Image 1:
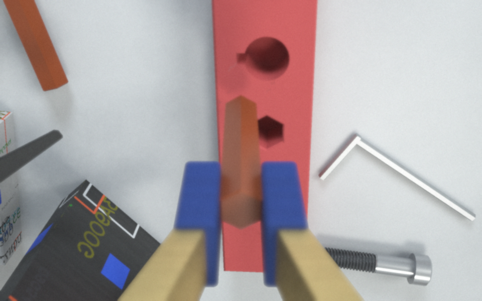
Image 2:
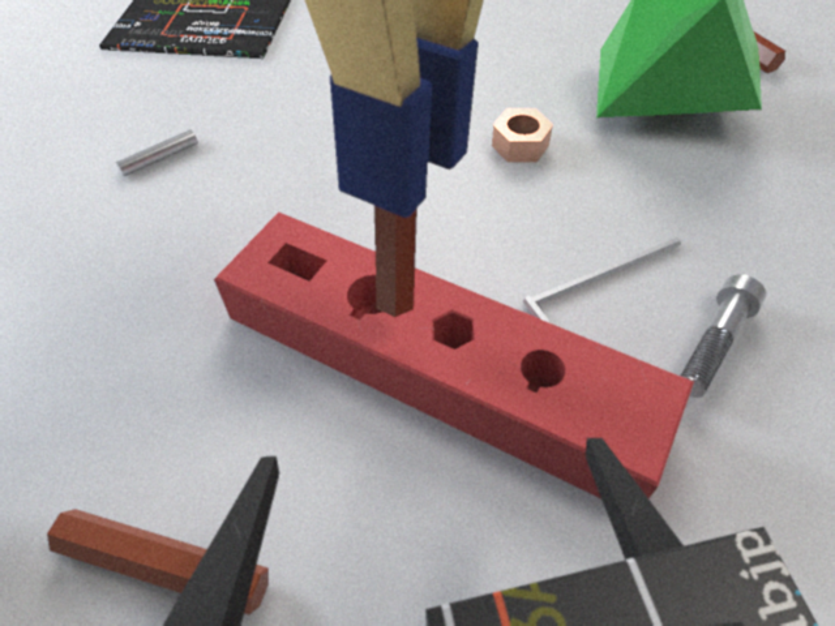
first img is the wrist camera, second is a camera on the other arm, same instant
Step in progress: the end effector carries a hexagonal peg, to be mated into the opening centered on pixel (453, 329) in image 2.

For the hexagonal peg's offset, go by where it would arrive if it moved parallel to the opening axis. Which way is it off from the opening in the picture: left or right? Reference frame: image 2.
Left
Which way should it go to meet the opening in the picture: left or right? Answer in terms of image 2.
Right
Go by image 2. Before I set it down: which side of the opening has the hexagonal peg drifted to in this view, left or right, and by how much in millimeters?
Left, 15.1 millimeters
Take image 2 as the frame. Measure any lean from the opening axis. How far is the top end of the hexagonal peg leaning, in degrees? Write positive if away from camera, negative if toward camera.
+4°
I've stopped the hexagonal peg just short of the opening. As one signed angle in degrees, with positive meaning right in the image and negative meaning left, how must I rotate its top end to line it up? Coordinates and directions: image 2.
-3°
